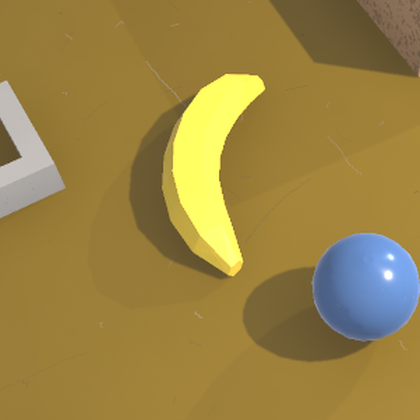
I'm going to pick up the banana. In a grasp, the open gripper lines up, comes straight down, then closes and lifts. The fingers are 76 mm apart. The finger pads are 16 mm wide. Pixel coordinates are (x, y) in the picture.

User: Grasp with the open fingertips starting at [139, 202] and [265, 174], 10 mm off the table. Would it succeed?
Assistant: Yes
